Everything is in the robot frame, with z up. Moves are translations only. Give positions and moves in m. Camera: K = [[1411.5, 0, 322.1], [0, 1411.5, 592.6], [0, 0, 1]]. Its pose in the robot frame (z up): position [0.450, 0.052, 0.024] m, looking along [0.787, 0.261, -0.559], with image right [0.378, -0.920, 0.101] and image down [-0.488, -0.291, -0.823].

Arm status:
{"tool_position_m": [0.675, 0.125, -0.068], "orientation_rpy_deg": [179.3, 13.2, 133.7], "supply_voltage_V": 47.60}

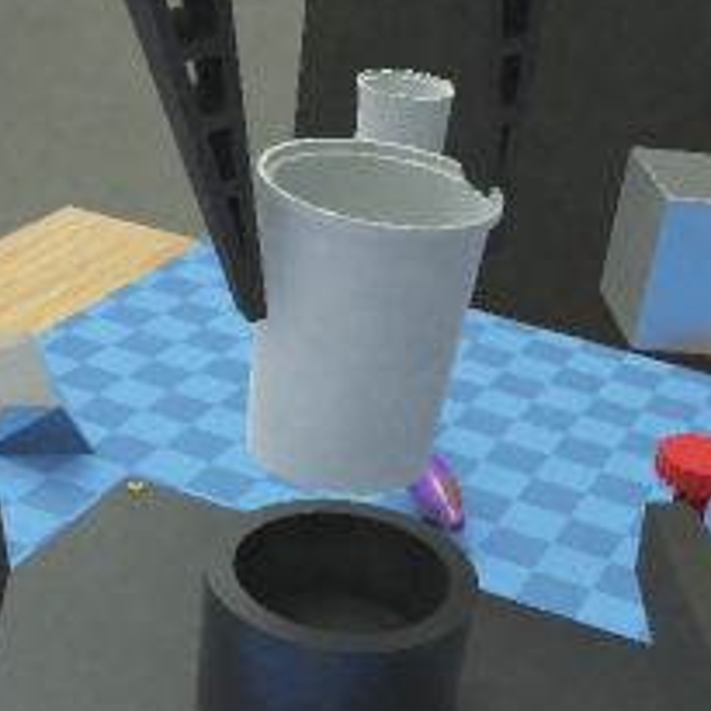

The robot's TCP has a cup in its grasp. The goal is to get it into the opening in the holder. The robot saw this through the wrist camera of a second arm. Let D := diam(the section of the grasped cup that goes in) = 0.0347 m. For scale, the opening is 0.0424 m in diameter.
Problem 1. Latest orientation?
[179.3, 13.2, 133.7]

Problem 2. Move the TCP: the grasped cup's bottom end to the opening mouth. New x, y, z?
[0.670, 0.119, -0.091]
